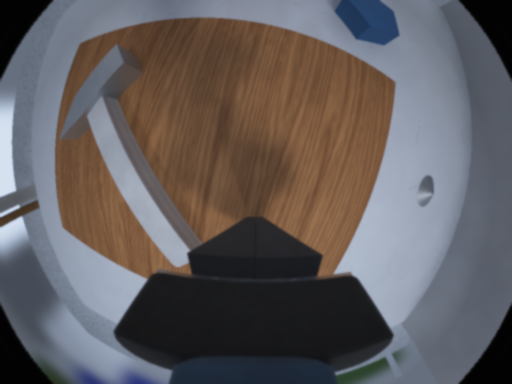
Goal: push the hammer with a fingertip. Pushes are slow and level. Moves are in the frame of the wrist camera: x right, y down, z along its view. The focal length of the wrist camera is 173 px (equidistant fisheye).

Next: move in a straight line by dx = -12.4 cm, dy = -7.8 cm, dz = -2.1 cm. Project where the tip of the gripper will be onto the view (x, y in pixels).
[122, 138]

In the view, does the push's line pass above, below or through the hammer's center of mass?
Below it

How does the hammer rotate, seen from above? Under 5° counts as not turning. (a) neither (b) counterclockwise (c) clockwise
c

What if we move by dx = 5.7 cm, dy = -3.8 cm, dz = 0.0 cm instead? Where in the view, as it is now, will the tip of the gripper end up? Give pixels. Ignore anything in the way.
[320, 180]

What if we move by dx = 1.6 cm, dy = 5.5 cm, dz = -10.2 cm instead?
[289, 381]

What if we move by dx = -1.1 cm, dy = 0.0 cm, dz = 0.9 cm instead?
[242, 223]
